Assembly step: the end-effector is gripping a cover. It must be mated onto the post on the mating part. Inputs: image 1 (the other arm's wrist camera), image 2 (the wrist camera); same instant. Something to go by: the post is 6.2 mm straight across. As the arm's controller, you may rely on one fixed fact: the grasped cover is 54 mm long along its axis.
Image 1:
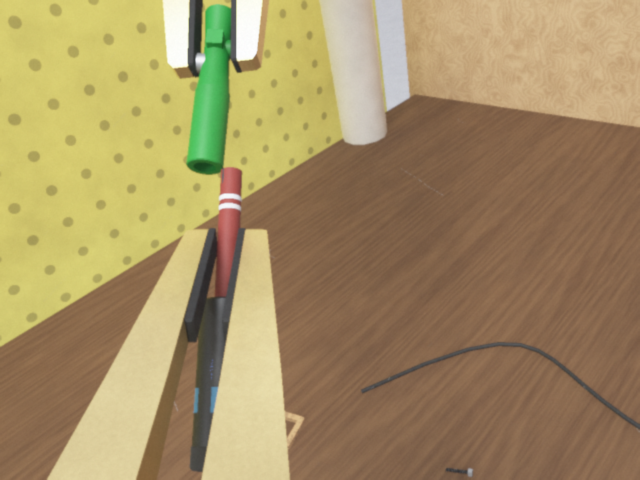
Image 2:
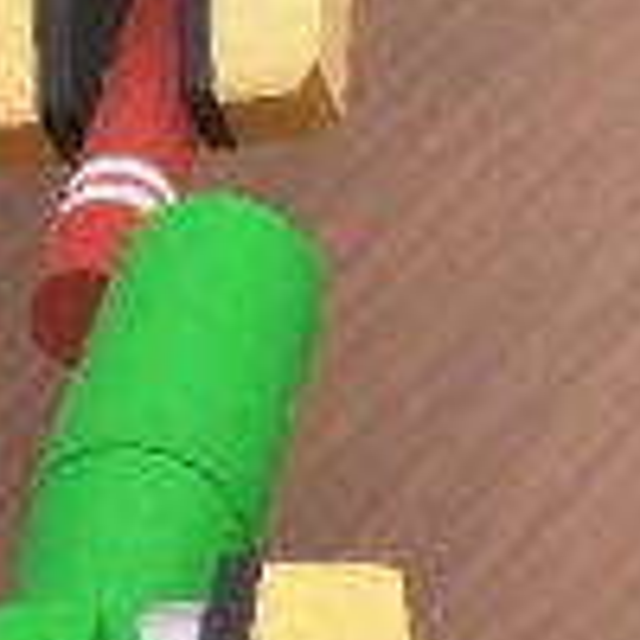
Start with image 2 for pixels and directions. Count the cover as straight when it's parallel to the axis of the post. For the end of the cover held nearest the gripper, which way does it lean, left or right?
left
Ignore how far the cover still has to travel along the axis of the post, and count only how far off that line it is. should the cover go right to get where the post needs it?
no
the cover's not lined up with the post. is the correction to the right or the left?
to the left
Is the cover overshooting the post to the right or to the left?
right
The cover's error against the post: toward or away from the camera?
Toward
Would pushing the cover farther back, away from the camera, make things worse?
No
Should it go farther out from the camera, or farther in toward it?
Farther out from the camera, 5 mm.
